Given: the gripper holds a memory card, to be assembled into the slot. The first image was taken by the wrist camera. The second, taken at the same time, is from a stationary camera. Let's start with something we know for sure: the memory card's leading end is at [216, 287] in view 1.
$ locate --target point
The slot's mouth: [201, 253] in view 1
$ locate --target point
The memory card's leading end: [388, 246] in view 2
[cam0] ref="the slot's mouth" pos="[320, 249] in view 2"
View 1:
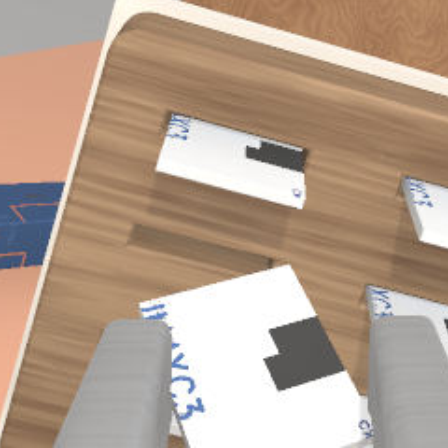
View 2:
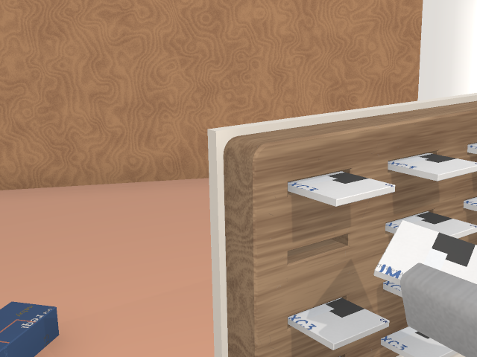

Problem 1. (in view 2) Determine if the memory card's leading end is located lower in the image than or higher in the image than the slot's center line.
Higher

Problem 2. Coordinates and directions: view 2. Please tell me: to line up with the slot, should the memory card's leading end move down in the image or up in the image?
Down

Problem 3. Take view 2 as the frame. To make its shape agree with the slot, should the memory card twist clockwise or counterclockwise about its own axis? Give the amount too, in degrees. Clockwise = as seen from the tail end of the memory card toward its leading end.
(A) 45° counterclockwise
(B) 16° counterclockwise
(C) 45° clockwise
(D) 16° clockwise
D

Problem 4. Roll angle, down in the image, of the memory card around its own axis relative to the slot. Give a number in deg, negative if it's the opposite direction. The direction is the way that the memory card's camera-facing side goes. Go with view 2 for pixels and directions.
16

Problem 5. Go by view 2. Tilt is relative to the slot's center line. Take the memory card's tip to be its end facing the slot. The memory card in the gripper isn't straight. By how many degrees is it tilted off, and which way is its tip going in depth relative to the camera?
29°, tip toward the camera

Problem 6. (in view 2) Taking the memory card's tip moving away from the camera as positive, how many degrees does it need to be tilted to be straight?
29°
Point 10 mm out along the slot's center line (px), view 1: [197, 280]
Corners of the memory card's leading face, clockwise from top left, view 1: [138, 302], [288, 263], [287, 273], [138, 312]
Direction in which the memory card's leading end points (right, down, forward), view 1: [-0.41, -0.50, 0.76]
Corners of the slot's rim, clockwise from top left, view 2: [288, 252], [349, 234], [349, 246], [288, 264]
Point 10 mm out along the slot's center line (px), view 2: [342, 258]
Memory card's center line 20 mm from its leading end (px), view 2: [459, 271]
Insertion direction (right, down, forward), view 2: [-0.58, -0.19, 0.79]
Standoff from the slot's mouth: 26.1 mm
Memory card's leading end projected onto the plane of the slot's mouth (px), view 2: [325, 223]
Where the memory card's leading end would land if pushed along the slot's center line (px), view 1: [224, 216]
